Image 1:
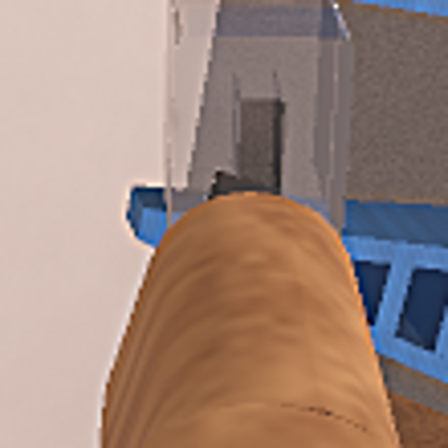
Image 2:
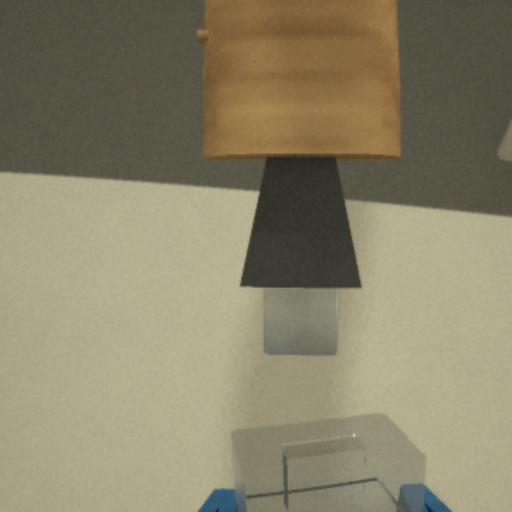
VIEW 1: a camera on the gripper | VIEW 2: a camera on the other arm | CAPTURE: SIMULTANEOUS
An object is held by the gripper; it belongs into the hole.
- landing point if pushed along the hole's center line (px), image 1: (209, 170)
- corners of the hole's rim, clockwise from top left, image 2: (281, 444), (357, 434), (366, 447), (287, 458)
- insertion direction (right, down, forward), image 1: [0.00, -0.19, 0.98]
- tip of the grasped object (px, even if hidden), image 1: (216, 221)
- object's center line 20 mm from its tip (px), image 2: (301, 181)

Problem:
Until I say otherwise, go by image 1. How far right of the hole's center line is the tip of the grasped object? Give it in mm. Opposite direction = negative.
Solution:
-4.5

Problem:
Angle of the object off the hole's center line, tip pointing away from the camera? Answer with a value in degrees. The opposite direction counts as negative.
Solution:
2

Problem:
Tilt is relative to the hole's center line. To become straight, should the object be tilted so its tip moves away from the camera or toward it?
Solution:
It should be tilted so its tip moves toward the camera.
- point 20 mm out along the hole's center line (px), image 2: (321, 280)
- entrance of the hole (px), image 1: (260, 153)
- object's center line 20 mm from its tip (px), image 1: (225, 332)
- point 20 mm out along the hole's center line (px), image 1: (282, 254)
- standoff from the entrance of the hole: 10.7 mm
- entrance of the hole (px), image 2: (323, 446)
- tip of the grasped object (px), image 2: (301, 352)
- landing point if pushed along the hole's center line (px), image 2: (302, 433)

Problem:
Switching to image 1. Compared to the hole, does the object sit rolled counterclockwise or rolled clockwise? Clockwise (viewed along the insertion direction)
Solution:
clockwise

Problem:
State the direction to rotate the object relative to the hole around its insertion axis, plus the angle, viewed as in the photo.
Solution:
counterclockwise, 16°

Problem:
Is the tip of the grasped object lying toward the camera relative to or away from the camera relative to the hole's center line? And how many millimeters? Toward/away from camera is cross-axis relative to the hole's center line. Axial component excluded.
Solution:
away, 0.7 mm

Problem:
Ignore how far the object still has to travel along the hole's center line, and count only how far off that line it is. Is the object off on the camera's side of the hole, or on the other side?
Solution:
the other side
